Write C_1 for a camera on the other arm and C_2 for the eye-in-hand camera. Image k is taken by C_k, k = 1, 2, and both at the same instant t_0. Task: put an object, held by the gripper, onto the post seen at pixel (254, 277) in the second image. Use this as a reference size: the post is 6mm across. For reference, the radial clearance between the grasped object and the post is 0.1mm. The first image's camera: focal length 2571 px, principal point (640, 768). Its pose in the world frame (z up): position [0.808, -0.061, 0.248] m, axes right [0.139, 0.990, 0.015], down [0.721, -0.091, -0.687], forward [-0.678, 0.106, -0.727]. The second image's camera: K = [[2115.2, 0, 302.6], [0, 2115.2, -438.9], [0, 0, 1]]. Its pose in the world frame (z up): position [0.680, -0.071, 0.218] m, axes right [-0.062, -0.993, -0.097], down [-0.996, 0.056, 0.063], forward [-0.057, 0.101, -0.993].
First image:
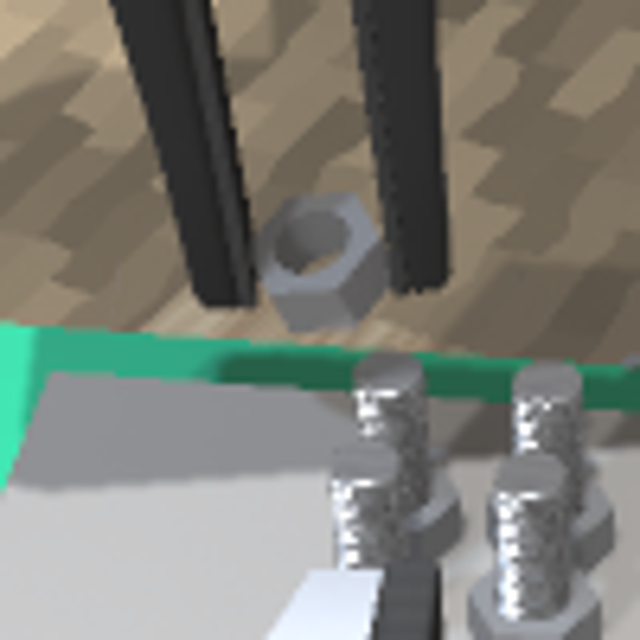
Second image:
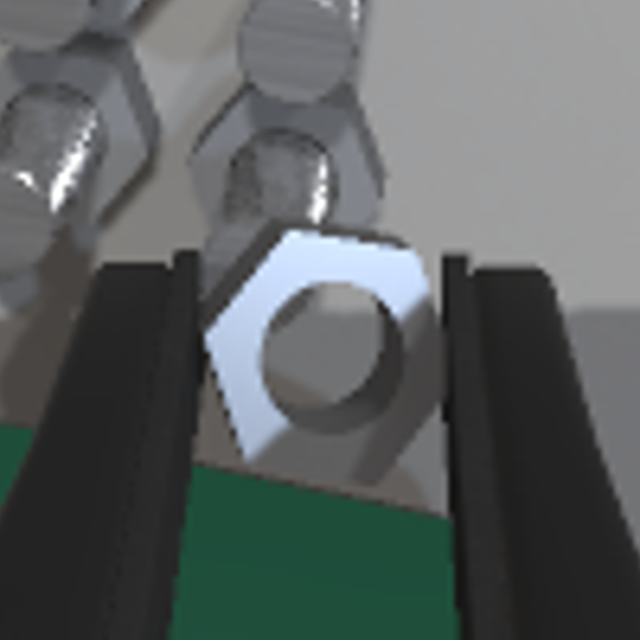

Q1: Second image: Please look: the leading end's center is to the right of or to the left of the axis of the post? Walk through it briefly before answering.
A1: Leading end at (313, 333), post at (254, 277)
Gap along the axis ≈ 9.9 mm
Pushed straight on, it lands at (332, 247)
Its miss has a component of 67.2 px right
Scale that way ≈ 20.35 px/mm
Offset = 67.2 / 20.35 = 3.3 mm
Answer: Right

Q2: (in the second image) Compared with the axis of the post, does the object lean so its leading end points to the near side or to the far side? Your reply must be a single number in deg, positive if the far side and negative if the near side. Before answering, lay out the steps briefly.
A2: Leading end at (313, 333)
10 mm back along its center line: (353, 383)
If it were straight, that would be at (290, 440)
The difference has a component of 66.2 px to the near side
At about 24.15 px/mm, that's 66.2 / 24.15 = 2.7 mm
Its rear end leans asin(2.7 / 10) = 16° that way, so its leading end points to the far side
Answer: 16

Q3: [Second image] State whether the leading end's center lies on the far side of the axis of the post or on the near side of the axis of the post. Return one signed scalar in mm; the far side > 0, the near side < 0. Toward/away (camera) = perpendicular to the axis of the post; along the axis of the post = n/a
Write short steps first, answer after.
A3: The second image: leading end at (313, 333), post at (254, 277)
The first image: leading end at (333, 284), post at (388, 370)
Let g be the gap along the axis, d the offset away from the second image's camera, and s the offset to the right in the second image
s ≈ 3.3 mm
In the second image it looks 1.5 mm out along the axis: 0.4 g + 0.92 d - 0.03 s = 1.5
In the first image it looks 6.9 mm out along the axis: 0.79 g + 0.59 d + 0.17 s = 6.9
Solving: g = 10.0 mm, d = -2.6 mm
Answer: -2.6

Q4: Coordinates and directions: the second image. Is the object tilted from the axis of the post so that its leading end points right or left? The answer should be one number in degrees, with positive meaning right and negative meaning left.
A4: -11

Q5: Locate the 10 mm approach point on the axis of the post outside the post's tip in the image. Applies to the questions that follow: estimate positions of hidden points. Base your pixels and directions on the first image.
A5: (381, 269)

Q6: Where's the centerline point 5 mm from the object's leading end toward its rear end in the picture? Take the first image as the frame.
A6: (312, 243)

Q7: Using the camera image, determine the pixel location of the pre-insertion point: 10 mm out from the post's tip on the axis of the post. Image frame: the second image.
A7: (228, 366)

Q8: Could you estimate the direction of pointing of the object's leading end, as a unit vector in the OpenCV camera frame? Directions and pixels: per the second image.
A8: [-0.16, 0.16, 0.97]

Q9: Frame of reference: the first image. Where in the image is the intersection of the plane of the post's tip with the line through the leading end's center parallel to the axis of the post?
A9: (341, 384)

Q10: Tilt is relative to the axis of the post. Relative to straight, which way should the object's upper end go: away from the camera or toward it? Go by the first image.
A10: Its upper end should go away from the camera.

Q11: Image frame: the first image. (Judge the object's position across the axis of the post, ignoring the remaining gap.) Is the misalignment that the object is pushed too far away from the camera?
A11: No

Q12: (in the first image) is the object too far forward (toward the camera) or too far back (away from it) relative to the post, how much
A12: too far forward, 1.5 mm
